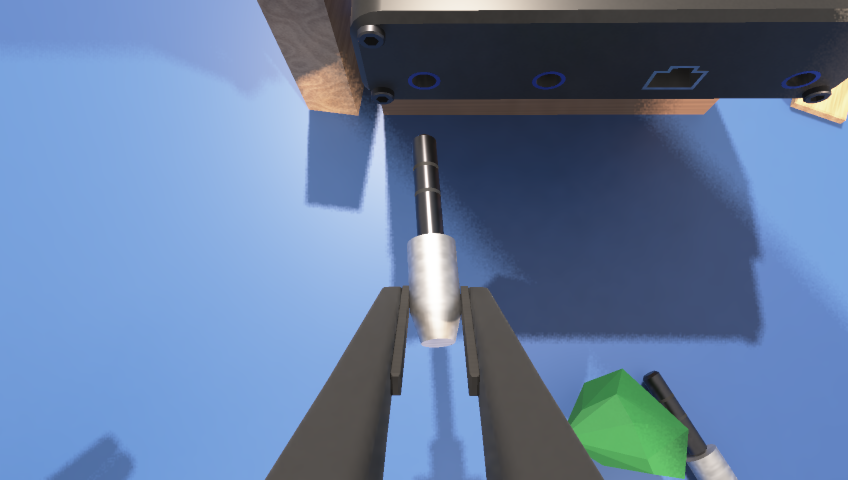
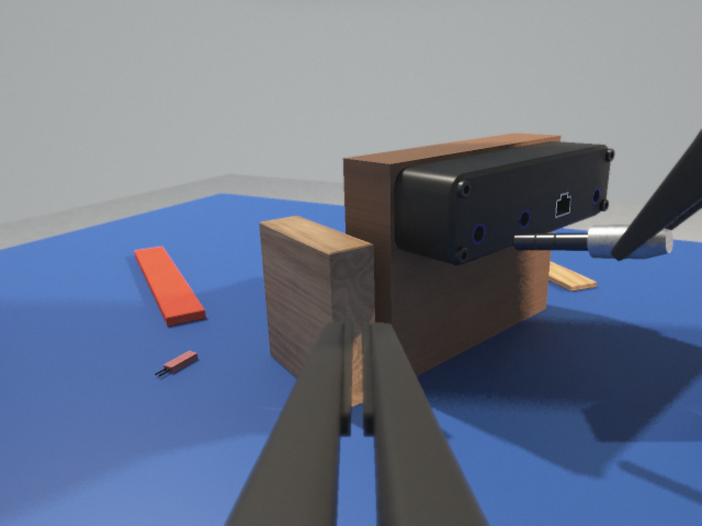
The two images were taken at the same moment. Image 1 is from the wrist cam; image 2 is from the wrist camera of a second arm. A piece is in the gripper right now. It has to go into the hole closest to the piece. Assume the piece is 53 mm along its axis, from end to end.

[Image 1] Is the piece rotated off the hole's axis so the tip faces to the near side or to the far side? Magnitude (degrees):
far side, 11°
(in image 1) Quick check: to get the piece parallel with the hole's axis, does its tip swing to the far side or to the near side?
near side
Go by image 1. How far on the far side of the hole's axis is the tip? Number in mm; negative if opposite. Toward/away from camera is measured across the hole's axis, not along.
0.0
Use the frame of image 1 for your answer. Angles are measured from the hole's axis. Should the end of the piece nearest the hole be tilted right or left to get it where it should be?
right
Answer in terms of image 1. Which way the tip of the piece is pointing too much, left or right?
It points too much to the left.
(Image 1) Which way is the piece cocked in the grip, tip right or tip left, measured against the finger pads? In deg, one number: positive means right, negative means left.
-4
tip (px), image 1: [423, 139]
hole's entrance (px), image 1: [424, 81]
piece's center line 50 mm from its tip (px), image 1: [437, 327]
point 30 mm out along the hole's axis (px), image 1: [423, 186]
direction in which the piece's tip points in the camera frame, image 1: [-0.06, -0.89, 0.44]
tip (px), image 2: [515, 241]
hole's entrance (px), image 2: [478, 234]
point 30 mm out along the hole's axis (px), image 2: [546, 248]
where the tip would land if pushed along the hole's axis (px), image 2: [478, 234]
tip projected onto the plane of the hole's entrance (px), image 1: [424, 81]
